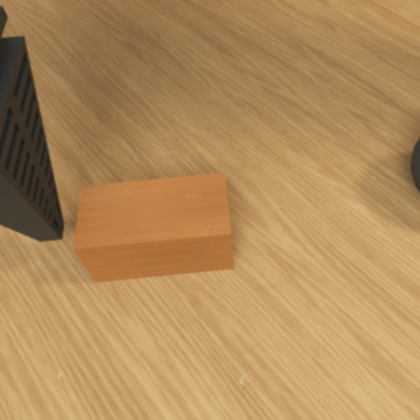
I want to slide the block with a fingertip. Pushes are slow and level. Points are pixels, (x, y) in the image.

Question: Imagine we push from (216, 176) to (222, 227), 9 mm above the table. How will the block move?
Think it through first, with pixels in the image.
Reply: In the image, it goes mostly down.
The center of mass is at (159, 228). Projected to the push's height, it's at (162, 237).
The push's line passes right of the center of mass.
Pushing down, right of the center of mass, turns it clockwise.
Answer: It slides, and turns clockwise by about 30° (seen from above).
